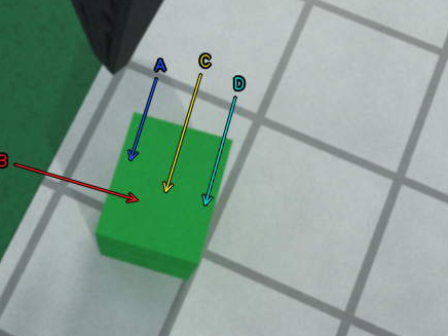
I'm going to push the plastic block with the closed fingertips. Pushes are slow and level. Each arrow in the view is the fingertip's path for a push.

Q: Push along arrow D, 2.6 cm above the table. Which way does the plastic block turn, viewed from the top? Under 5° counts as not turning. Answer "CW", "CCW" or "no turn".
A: CW

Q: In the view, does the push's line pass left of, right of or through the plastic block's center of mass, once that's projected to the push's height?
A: Right of it

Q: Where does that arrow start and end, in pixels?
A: From (235, 97) to (205, 204)
